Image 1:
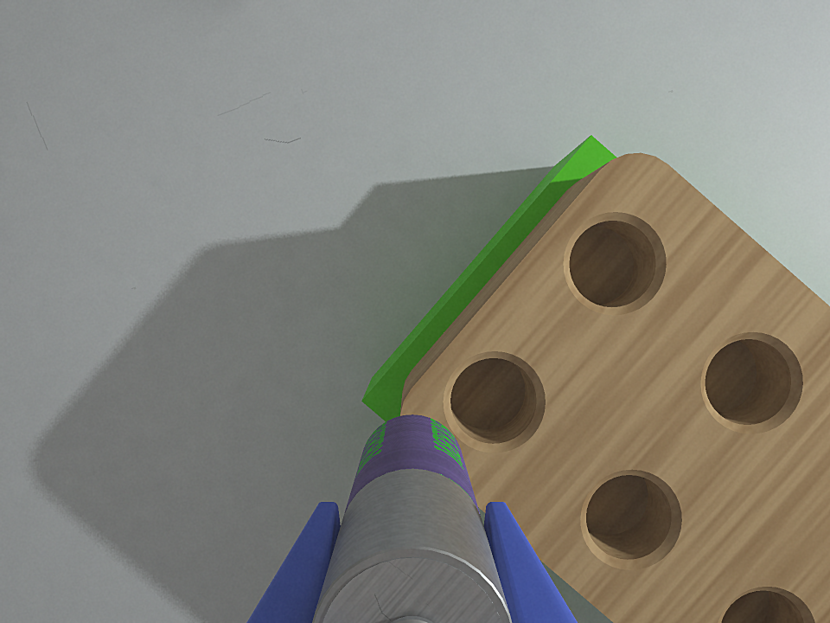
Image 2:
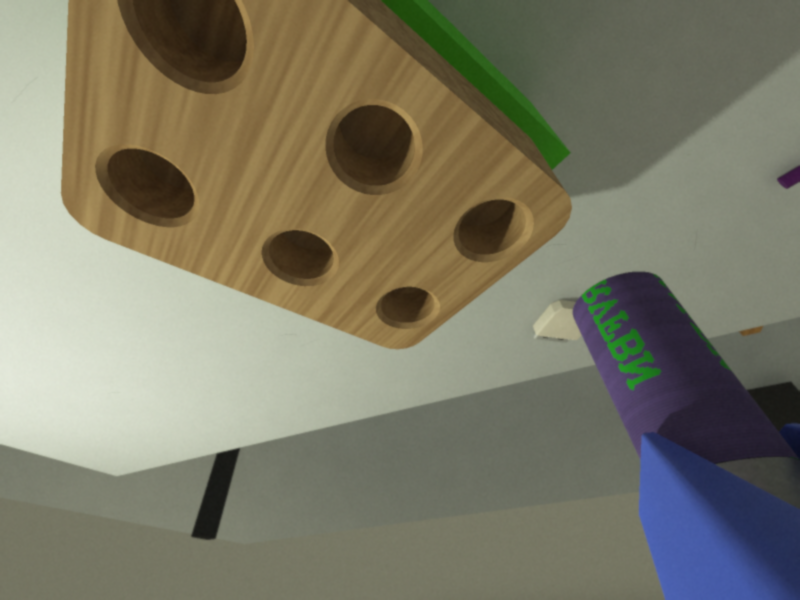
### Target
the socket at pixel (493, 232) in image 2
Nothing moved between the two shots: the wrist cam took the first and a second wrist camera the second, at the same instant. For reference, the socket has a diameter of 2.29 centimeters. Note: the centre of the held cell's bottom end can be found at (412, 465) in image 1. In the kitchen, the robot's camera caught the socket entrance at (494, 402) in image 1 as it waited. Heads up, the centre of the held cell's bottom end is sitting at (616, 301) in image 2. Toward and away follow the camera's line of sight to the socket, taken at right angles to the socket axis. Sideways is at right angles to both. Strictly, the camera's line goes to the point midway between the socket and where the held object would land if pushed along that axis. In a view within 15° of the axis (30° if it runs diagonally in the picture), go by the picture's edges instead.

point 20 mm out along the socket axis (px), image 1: (504, 417)
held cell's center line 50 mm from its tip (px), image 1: (412, 567)
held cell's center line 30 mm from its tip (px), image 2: (685, 417)
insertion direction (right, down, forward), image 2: [-0.03, -0.74, 0.68]
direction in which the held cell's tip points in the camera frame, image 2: [-0.03, -0.74, 0.68]
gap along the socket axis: 39.3 mm
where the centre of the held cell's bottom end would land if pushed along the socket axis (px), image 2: (562, 211)
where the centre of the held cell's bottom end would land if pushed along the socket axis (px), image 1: (412, 425)
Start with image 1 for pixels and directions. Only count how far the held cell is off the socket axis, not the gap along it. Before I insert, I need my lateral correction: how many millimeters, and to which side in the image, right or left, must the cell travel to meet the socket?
21.6 mm, right
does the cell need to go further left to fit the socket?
no
